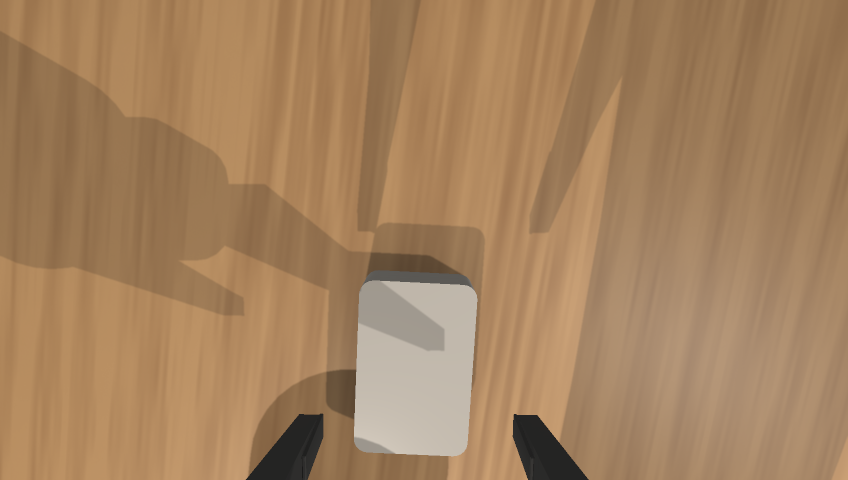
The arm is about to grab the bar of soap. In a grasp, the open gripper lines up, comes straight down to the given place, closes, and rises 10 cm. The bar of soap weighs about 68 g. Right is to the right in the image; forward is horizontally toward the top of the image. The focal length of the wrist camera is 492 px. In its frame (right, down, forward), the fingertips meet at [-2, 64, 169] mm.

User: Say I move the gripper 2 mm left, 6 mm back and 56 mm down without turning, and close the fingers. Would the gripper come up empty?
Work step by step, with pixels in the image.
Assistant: Open fingertips: [344, 376] and [485, 377]
Their height above the table: 8 mm
Way in: clear.
The fingers overlap it by 15 mm from their tips.
Width at the pads: 49 mm
Once gripped, the pads press on it head-on.
Weight: about 68 g
Center of mass: [414, 360], 9 mm horizontally from the middle of where it's gripped
The pads can hold that.
Answer: No.

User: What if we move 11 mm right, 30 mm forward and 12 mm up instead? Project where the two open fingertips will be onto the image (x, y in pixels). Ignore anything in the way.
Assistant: [348, 353] and [557, 354]

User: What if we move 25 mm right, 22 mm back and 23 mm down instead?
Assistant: [399, 449] and [563, 449]

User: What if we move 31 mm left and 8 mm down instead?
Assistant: [241, 414] and [423, 415]

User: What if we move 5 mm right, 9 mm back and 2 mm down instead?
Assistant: [340, 445] and [525, 446]

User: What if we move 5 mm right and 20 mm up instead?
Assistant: [328, 457] and [542, 458]

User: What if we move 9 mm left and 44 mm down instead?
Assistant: [322, 373] and [472, 373]
